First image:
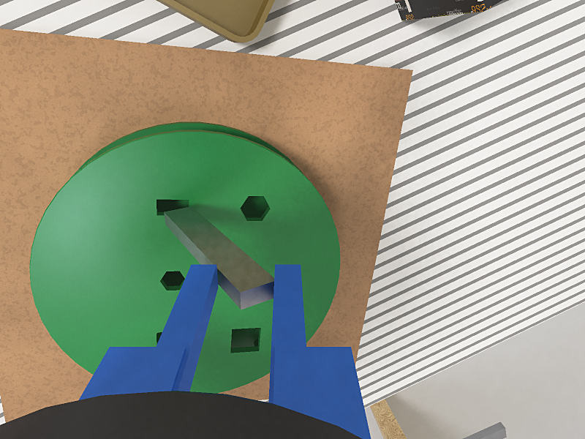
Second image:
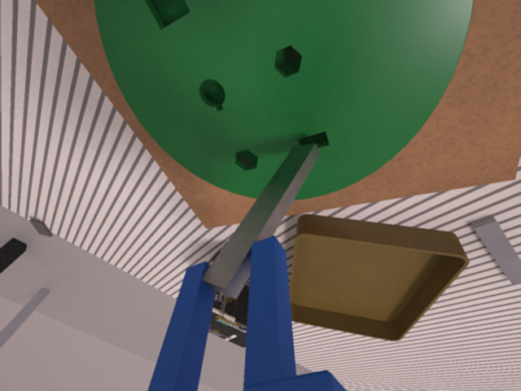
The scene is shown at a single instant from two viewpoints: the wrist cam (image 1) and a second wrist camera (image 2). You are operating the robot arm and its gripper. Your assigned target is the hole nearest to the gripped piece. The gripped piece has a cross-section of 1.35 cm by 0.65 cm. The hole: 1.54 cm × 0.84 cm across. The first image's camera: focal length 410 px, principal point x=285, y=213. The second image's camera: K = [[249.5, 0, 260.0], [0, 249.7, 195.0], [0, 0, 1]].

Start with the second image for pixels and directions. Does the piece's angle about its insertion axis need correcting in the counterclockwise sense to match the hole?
No.
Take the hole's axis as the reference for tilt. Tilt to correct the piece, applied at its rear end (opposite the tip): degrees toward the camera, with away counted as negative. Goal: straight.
10°
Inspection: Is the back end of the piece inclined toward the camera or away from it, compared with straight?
The back end is inclined 10° away from the camera.
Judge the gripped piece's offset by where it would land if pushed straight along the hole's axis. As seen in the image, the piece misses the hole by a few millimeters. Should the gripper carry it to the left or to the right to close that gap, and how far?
To the right, 3.1 mm
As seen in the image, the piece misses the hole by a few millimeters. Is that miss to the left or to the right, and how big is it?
To the left, 3.1 mm
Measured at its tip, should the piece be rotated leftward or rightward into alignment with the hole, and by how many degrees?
Leftward, 18°
